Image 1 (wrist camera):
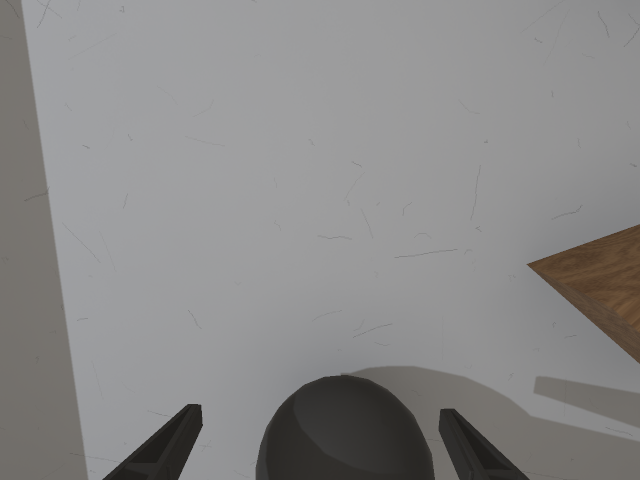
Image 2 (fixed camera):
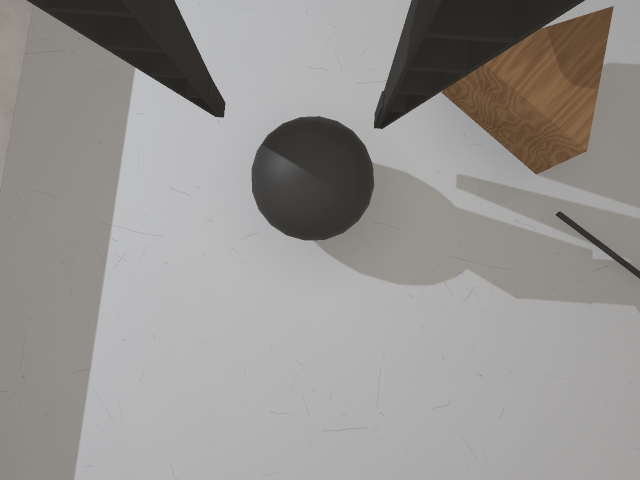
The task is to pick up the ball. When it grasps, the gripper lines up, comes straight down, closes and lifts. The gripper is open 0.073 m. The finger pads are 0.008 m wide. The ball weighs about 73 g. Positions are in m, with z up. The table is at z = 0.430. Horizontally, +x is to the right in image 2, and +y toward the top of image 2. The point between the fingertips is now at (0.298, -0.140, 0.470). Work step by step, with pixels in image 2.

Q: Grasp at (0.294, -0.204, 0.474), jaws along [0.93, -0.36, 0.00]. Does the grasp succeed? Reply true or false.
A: Open fingertips: (216, 215) and (363, 272)
Their height above the table: 0.044 m
Way in: clear.
Between the pads: nothing. They close 0.004 m to the side of it.
Answer: false
